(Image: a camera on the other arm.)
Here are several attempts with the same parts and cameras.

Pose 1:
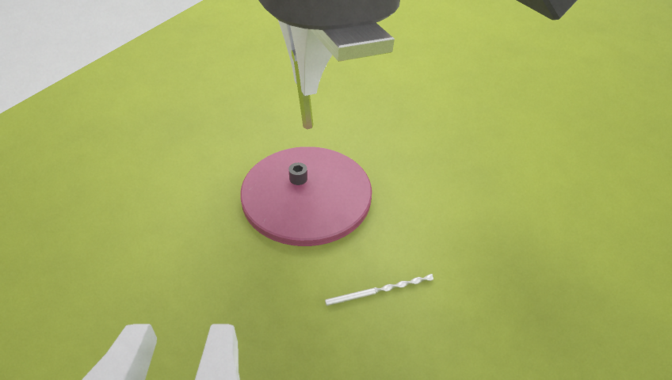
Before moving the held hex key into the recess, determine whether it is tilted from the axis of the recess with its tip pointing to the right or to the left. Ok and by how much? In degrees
right, 5°
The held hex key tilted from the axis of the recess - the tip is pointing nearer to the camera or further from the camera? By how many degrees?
further, 2°
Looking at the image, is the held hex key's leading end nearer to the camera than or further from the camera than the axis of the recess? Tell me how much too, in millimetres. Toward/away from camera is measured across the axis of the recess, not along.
further, 7.2 mm
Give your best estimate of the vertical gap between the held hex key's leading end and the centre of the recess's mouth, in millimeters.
25.8 mm

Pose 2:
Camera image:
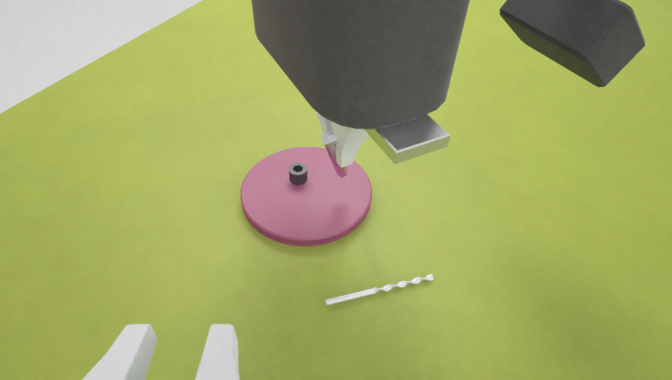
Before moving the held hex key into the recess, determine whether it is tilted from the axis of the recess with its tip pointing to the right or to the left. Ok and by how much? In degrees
right, 11°
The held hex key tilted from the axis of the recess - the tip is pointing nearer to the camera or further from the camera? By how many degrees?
further, 26°
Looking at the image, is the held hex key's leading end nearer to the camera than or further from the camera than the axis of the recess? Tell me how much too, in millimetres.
nearer, 12.0 mm
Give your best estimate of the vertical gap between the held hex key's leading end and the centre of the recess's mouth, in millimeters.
7.7 mm

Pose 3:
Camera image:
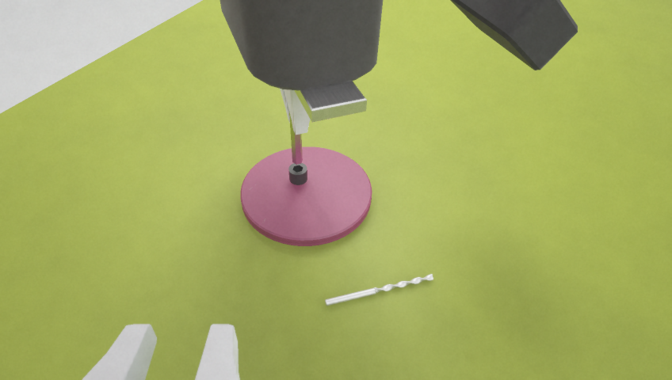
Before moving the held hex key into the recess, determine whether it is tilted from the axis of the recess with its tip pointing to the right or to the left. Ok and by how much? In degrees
0°
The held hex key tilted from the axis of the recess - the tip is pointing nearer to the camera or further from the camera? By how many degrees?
0°
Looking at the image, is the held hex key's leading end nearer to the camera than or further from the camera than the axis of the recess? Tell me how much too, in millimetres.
0.0 mm
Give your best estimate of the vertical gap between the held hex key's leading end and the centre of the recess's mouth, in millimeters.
5.7 mm

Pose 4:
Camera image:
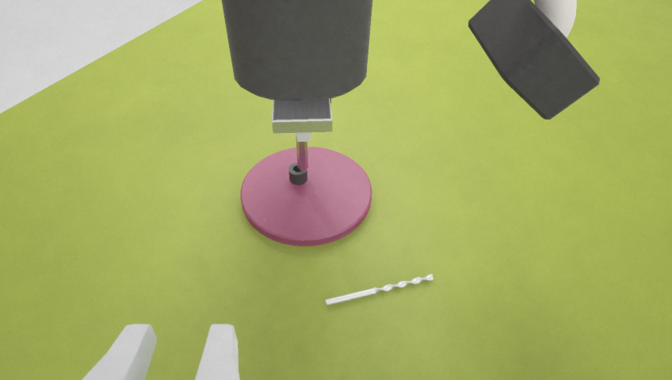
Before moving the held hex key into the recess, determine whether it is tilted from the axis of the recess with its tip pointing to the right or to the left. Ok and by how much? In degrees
0°
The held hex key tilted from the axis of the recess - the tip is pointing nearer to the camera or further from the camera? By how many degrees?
0°
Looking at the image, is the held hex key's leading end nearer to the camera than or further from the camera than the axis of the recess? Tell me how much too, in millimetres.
nearer, 3.0 mm
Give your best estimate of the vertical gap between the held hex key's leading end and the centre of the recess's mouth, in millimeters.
3.0 mm
